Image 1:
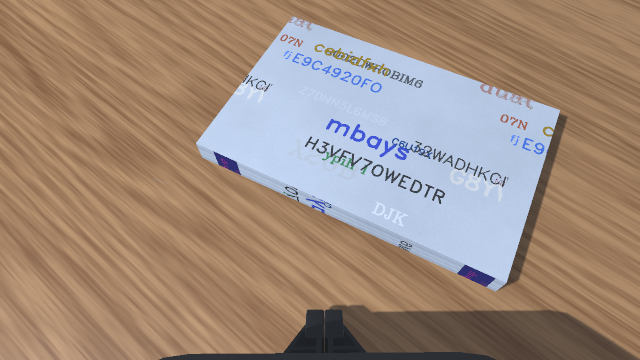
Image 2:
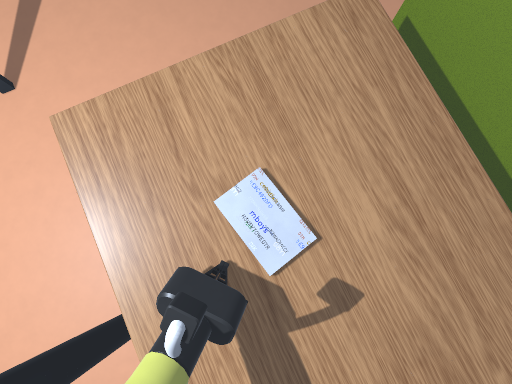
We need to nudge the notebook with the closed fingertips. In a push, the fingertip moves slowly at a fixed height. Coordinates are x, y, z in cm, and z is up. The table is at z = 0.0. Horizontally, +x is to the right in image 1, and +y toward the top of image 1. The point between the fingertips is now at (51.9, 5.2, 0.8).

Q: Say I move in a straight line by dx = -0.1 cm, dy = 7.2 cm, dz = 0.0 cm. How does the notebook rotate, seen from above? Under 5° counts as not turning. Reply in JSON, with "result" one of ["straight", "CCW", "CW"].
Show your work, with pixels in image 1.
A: The push goes from (324, 320) to (320, 156).
In image 1, it goes mostly up.
The center of mass is at (379, 134).
The push's line passes left of the center of mass.
Pushing up, left of the center of mass, turns it clockwise.
Answer: {"result": "CW"}
